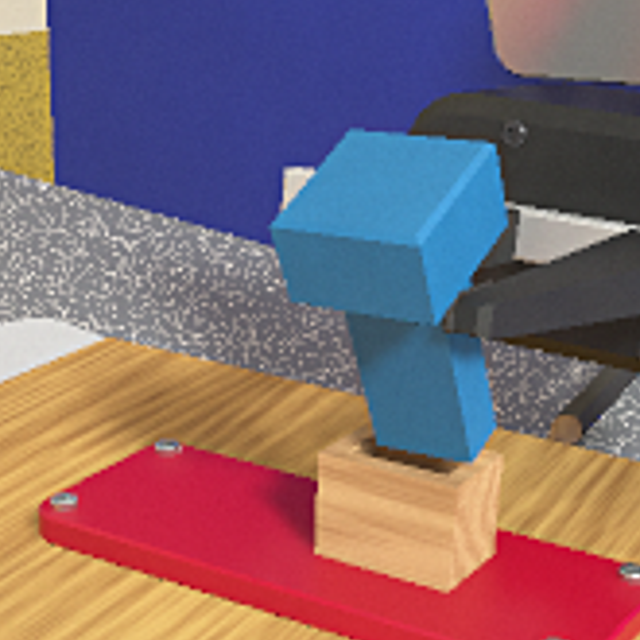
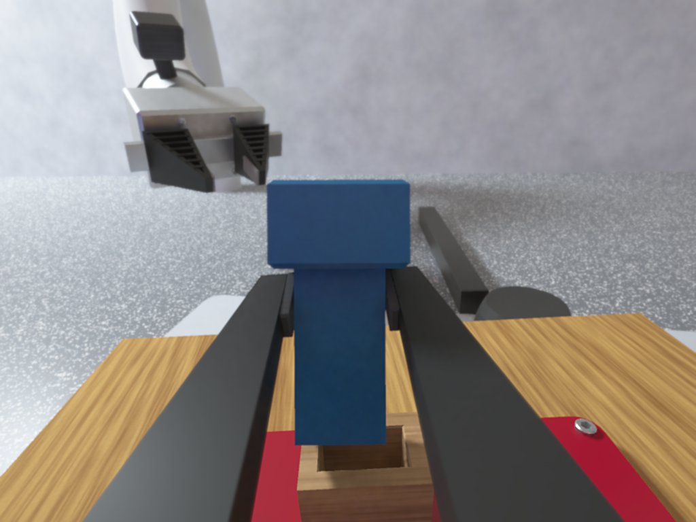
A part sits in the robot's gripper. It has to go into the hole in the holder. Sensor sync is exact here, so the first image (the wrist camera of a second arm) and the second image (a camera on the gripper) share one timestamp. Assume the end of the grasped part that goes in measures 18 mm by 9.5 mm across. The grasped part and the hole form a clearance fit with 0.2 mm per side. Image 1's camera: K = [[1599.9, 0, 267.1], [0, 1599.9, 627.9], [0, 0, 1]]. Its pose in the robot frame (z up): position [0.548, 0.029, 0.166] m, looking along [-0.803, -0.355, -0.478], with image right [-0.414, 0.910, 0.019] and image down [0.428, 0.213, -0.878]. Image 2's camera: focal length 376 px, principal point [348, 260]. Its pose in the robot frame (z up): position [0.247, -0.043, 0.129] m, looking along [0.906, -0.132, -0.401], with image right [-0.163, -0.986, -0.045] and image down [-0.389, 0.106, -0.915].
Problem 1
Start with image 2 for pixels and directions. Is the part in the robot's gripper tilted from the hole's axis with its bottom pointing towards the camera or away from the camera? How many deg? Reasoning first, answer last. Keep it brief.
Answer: If it were straight, the part would be seen about 42° from end-on
It's seen about 65° from end-on
Its upper end leans 65 - 42 = 23° away from the camera, so its bottom points towards the camera
Answer: towards, 23°
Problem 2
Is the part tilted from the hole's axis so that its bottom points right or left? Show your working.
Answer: Bottom at [340, 433]
50 mm back along its center line: [339, 194]
If it were straight, that would be at [323, 199]
The difference has a component of 13.8 px right
At about 5.49 px/mm, that's 13.8 / 5.49 = 2.5 mm
Its upper end leans asin(2.5 / 50) = 3° that way, so its bottom points left
Answer: left
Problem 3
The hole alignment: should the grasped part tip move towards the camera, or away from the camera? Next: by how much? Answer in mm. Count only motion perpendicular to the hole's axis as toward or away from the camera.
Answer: 0.0 mm
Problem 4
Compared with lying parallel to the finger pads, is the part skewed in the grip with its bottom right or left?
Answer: left
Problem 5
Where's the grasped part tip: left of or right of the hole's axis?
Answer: left
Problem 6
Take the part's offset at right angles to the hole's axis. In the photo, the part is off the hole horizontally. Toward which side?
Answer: The left side
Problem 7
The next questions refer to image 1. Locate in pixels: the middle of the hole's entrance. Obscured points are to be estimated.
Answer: [411, 453]
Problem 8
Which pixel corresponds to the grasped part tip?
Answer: [436, 435]
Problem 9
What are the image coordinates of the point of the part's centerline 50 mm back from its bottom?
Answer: [382, 183]
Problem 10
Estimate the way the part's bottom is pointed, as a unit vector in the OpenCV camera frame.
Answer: [0.24, 0.66, 0.72]
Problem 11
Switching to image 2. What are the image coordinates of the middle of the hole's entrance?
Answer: [362, 447]
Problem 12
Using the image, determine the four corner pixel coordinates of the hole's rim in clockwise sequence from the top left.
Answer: [320, 430], [402, 426], [409, 465], [318, 470]
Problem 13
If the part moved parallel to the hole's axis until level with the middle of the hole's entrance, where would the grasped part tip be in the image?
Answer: [341, 448]
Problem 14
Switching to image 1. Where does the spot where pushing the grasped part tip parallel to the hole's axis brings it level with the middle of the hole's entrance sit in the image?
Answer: [434, 459]
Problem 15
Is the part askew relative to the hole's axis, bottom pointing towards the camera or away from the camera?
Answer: away
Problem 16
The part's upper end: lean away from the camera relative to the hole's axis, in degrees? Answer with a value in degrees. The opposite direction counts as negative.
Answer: -20
